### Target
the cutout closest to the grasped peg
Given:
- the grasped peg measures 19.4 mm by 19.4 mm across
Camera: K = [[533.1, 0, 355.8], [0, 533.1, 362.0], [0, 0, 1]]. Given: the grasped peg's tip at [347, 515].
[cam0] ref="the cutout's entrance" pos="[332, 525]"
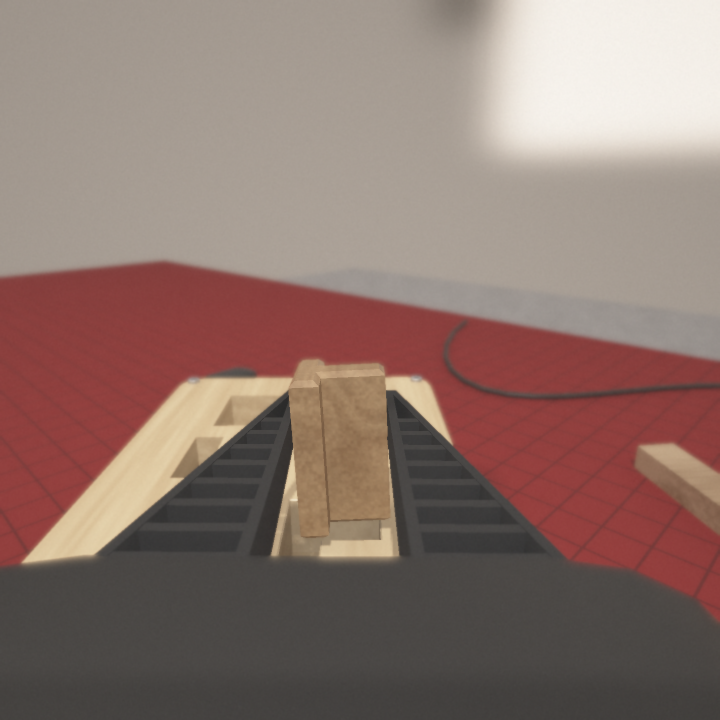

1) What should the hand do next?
Tilt the grasped peg's rear end 2° right and 4° toward the camera, pivoting on its tip. Move the grasped peg 3.6 mm left. Then guide it straight in.
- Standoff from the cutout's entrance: 2.8 mm
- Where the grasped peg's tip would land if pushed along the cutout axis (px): [347, 525]
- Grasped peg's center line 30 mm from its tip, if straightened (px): [345, 393]
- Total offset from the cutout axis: 3.6 mm
